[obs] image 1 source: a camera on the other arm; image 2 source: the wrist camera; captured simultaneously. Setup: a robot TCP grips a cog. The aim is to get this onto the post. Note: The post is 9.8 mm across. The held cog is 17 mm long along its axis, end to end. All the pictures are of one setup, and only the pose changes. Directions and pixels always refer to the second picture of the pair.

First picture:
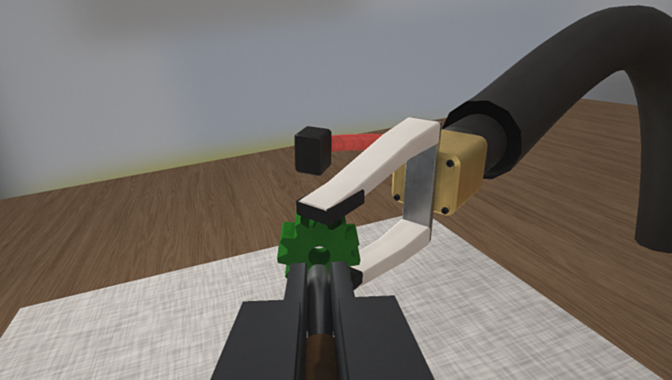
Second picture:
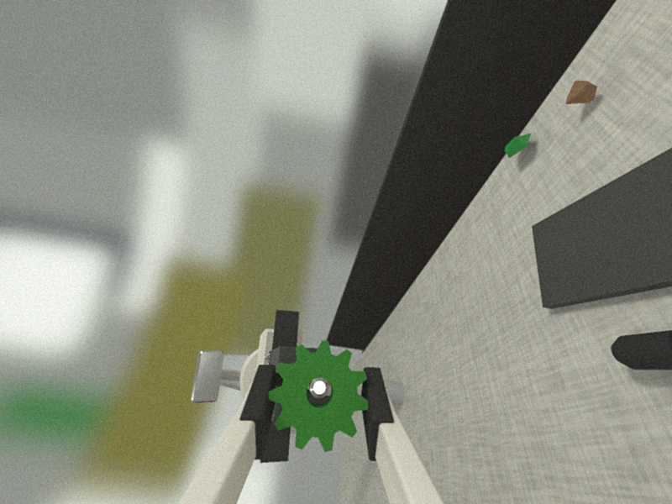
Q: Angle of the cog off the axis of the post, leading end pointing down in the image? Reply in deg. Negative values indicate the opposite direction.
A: 0.1
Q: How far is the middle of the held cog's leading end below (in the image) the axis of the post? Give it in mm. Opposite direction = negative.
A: 0.4
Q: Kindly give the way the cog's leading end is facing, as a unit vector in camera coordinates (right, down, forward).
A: [-0.06, 0.39, 0.92]

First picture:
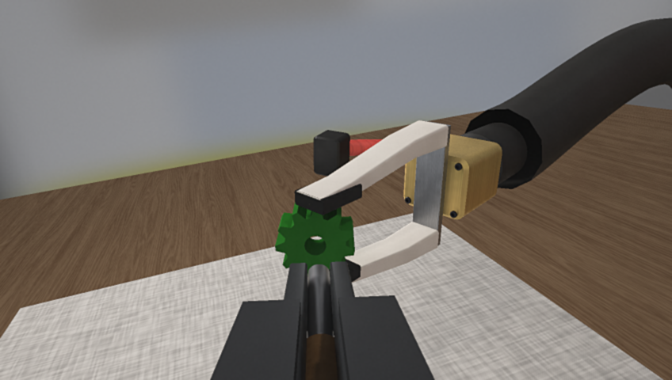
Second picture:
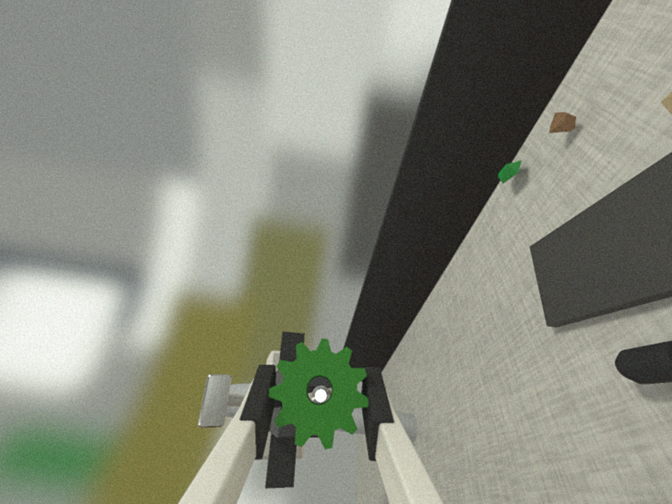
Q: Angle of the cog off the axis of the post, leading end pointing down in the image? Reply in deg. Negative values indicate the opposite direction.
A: -3.0
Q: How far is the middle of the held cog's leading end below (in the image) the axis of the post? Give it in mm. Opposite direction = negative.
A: -1.4
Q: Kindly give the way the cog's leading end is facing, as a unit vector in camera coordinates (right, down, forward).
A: [-0.05, 0.44, 0.89]
